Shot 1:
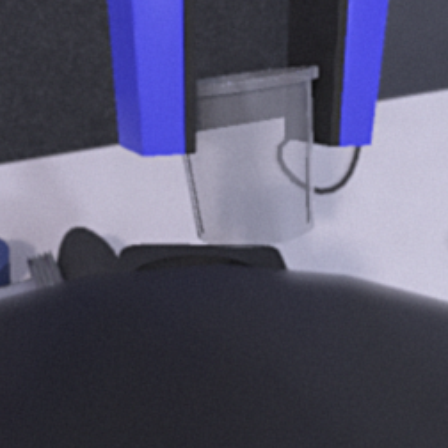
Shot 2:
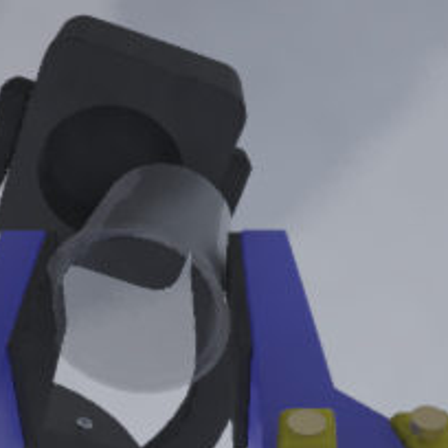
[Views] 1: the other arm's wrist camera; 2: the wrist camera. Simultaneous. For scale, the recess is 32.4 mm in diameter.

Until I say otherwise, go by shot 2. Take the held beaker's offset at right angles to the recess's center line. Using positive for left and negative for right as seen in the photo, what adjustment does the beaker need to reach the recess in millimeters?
+13.3 mm

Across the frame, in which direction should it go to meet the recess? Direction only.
left

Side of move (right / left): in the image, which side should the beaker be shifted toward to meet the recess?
Left

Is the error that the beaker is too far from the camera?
Yes

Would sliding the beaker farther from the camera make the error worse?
Yes

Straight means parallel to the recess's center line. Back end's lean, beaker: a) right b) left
b

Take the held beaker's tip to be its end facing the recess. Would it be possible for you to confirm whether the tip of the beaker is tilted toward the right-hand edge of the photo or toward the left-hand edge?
It is tilted toward the right-hand edge.

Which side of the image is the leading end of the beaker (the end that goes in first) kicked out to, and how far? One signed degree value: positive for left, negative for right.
-8°
